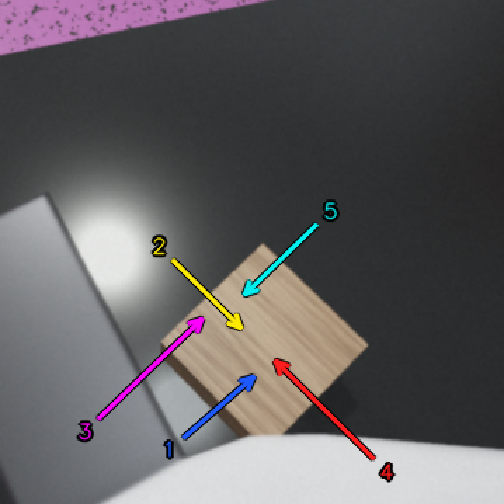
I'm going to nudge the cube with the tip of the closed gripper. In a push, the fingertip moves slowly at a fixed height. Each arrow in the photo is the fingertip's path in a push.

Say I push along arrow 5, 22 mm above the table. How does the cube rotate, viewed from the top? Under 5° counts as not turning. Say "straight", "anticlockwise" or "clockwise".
anticlockwise
